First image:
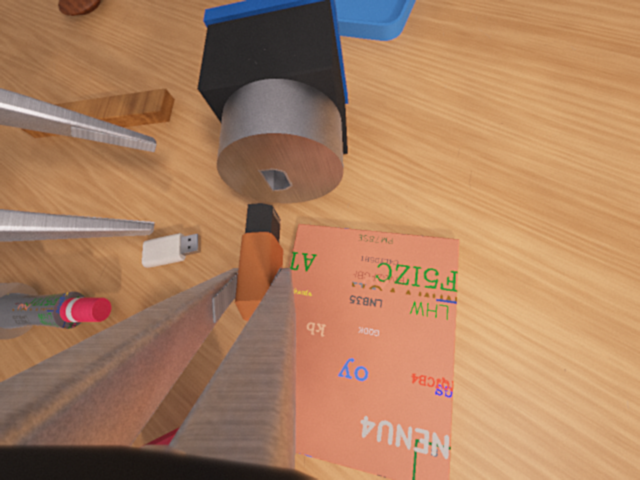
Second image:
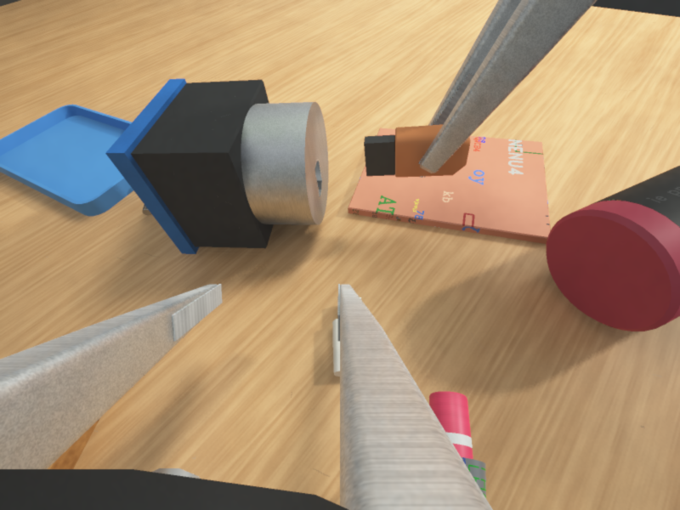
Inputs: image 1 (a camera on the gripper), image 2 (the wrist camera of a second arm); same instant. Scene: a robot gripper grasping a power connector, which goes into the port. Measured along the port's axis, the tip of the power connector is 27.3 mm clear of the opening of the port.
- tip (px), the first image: (266, 213)
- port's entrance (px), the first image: (277, 180)
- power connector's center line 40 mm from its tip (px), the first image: (259, 295)
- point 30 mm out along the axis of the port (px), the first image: (275, 229)
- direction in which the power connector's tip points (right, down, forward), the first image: [0.00, -0.92, 0.40]
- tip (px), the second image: (365, 154)
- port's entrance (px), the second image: (318, 177)
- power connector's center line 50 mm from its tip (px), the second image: (464, 149)
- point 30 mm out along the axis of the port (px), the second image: (371, 177)
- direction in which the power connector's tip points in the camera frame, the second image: [-0.99, 0.00, 0.17]
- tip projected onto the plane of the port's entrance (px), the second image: (315, 155)
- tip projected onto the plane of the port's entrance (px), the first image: (268, 164)
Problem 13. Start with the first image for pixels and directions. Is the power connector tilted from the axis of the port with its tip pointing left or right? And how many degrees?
right, 1°
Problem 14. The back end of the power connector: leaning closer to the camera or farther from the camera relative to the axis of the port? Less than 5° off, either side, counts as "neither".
neither
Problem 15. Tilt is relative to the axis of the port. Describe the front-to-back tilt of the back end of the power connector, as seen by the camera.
Leaning toward the camera
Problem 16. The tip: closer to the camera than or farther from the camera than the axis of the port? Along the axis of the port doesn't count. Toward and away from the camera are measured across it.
closer
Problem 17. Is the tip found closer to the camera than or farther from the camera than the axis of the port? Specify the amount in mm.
closer, 14.1 mm
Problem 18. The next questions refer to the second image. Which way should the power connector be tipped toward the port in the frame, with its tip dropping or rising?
rising
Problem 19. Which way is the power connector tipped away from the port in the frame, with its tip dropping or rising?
dropping
